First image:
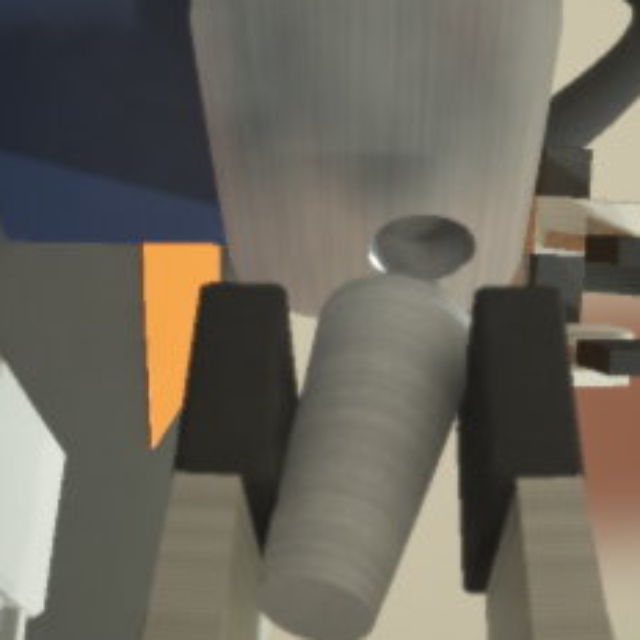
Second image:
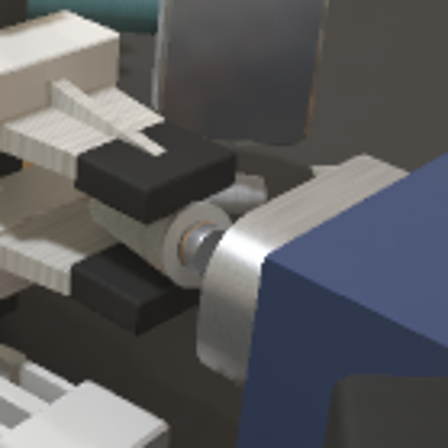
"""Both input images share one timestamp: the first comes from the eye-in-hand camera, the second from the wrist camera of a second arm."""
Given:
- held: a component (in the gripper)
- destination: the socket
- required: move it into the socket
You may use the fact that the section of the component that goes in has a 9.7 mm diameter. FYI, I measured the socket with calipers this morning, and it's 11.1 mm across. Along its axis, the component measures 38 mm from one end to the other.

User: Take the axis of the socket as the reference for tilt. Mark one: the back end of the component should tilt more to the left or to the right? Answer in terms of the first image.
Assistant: right
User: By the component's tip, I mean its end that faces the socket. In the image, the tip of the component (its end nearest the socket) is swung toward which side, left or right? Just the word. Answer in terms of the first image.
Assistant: right
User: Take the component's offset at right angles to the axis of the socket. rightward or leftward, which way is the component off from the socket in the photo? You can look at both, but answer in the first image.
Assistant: leftward
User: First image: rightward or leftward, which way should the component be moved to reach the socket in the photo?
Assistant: rightward
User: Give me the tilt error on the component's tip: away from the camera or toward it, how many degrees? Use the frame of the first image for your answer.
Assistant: Away from the camera, 17°
